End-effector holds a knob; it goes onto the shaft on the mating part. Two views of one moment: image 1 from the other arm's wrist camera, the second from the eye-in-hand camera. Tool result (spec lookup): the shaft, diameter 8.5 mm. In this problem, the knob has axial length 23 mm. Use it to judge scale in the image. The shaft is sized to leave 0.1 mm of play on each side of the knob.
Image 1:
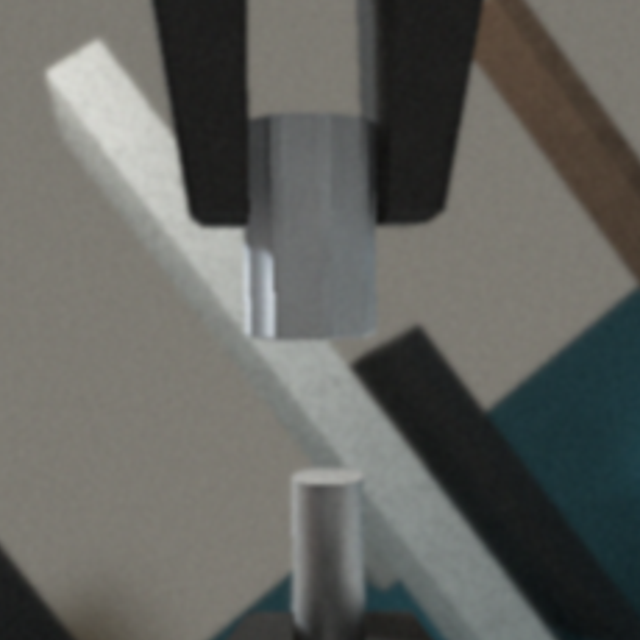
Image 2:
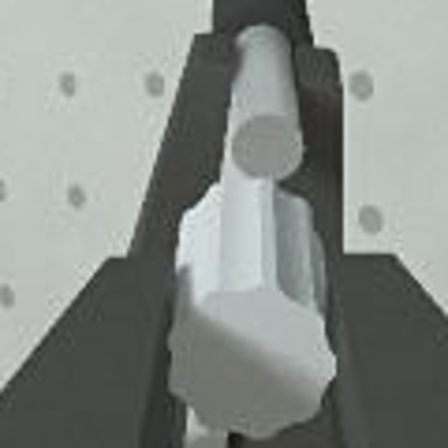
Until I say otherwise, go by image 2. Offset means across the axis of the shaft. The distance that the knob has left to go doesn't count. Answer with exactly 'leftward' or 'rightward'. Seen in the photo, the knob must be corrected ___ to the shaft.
rightward
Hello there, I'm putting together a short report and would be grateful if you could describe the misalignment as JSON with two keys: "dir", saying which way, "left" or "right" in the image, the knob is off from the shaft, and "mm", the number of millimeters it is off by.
{"dir": "left", "mm": 2}
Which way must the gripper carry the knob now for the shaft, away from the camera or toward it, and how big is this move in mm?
Toward the camera, 3 mm.
